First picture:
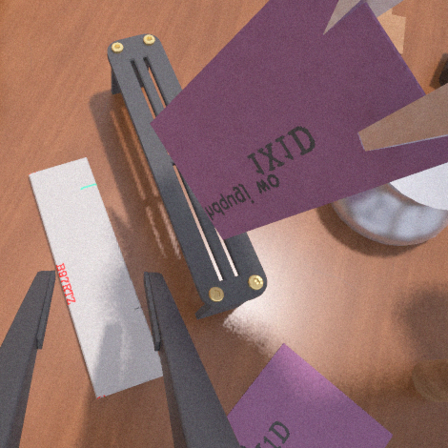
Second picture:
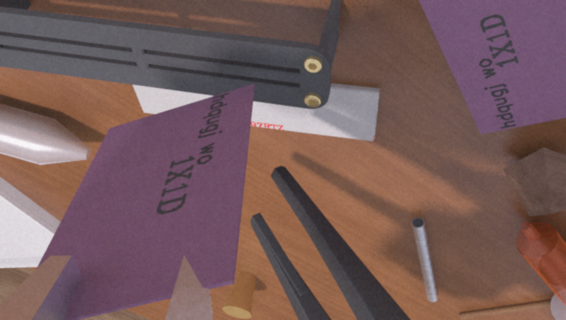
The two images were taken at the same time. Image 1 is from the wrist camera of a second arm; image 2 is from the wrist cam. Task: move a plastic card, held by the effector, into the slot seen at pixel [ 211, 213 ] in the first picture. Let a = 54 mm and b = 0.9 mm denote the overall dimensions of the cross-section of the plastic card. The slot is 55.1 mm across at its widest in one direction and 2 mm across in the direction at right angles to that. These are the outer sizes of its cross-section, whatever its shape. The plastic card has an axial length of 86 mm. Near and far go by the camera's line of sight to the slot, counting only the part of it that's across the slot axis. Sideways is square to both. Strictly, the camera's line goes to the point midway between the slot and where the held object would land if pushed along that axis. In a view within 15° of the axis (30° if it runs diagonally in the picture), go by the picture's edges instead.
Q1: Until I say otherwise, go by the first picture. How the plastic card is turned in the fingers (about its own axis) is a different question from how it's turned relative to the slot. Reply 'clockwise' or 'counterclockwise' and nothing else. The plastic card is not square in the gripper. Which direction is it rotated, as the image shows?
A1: counterclockwise
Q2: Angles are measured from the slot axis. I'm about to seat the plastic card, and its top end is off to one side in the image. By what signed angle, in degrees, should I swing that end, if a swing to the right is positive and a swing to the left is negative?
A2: -21.3°
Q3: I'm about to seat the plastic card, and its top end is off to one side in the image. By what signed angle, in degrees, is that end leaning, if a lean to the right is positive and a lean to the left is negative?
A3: 21.3°
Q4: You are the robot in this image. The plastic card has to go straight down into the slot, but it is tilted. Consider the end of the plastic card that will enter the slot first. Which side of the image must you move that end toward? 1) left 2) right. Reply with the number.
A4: 2
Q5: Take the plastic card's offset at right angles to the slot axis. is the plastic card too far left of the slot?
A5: yes
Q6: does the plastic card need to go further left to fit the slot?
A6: no
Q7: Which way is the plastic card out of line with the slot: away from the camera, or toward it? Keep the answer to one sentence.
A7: It is out of line away from the camera.
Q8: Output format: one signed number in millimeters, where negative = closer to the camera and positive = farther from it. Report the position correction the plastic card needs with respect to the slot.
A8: -1.6
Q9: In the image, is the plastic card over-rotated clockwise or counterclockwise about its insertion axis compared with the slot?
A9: counterclockwise
